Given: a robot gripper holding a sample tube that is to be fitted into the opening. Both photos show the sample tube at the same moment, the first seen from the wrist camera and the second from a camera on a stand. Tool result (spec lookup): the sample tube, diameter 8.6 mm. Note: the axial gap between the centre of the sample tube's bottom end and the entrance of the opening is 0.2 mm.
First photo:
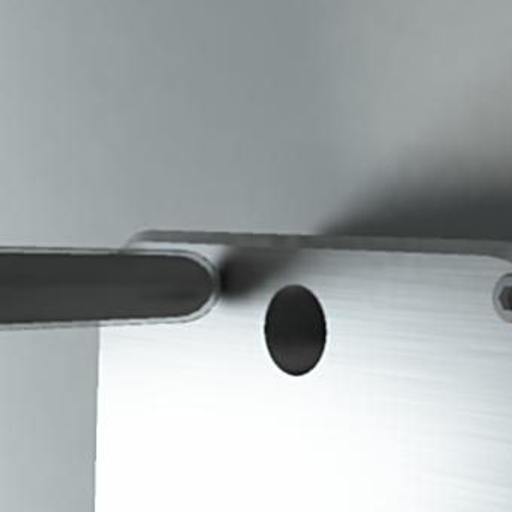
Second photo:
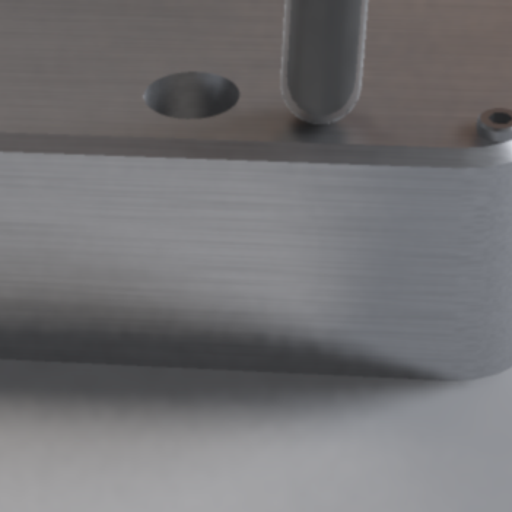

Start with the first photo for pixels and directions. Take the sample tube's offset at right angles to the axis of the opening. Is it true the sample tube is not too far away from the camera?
No
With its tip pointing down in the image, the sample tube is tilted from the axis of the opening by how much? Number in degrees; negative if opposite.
0.4
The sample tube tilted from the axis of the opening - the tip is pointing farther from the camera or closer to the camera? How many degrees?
closer, 2.4°
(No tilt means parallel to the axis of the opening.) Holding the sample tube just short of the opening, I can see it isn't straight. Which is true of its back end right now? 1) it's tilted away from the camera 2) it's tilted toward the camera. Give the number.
1
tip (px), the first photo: (213, 286)
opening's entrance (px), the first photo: (294, 330)
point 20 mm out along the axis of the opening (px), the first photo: (126, 341)
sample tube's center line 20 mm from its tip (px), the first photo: (38, 288)
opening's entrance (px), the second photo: (191, 95)
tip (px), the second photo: (318, 118)
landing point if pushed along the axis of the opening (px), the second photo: (318, 119)
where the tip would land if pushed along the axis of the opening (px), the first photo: (215, 285)
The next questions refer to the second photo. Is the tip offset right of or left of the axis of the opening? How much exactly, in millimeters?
right, 13.7 mm
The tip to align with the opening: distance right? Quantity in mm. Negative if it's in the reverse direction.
-13.7
